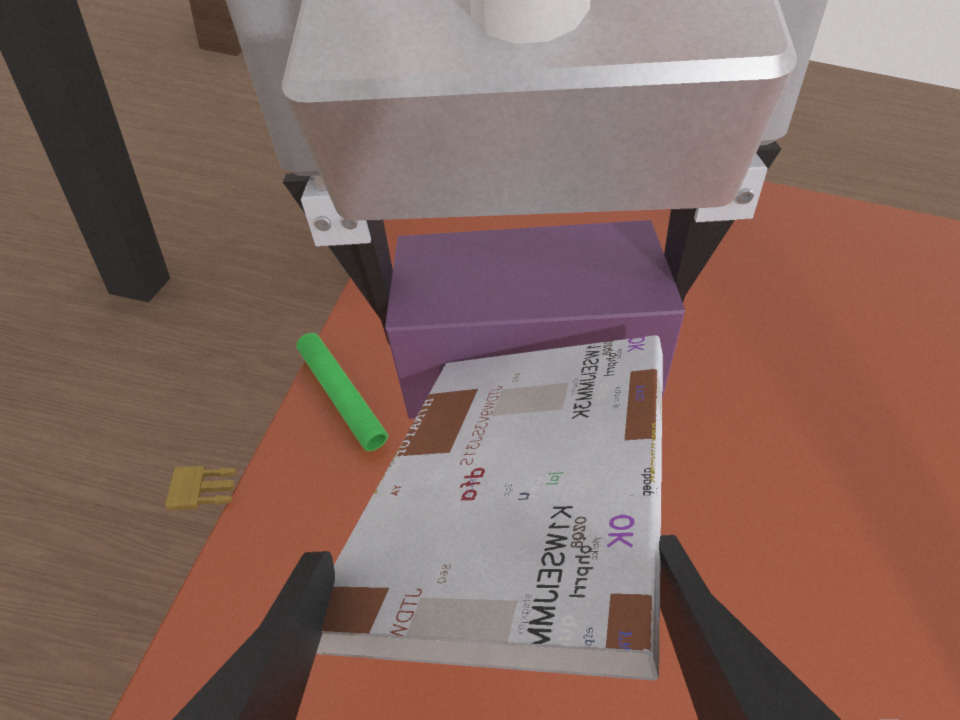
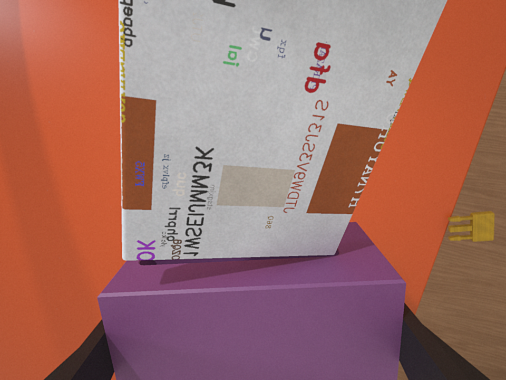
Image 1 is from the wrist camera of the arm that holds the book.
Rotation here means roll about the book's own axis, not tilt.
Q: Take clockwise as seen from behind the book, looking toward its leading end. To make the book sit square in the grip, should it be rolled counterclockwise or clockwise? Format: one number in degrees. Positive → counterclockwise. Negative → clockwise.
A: -14
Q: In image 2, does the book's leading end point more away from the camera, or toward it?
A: Away
